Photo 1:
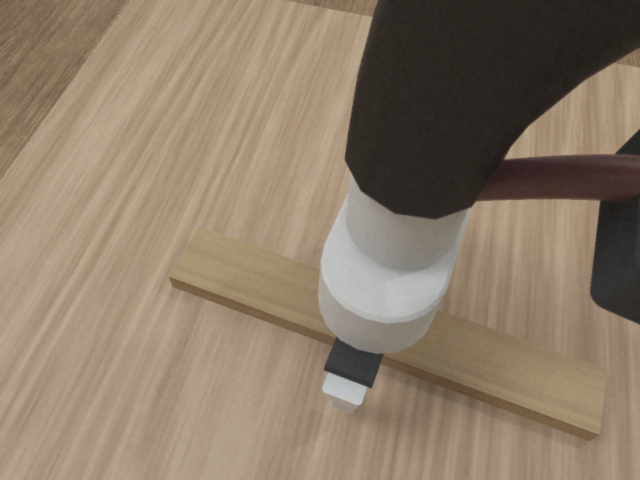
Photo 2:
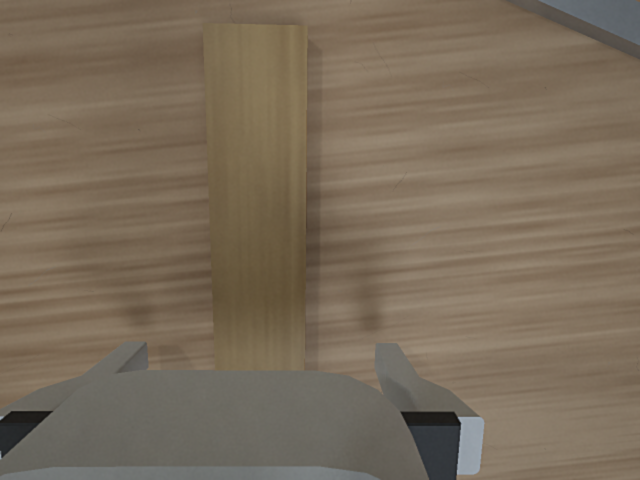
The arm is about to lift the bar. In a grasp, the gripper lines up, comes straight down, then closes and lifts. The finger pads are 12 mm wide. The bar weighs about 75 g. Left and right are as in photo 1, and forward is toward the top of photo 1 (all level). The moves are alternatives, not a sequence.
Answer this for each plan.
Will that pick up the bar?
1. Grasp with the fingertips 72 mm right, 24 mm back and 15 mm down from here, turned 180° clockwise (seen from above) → Yes.
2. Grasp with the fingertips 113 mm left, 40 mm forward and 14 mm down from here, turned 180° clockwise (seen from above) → Yes.
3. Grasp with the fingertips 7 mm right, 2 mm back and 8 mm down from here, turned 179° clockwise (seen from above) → Yes.
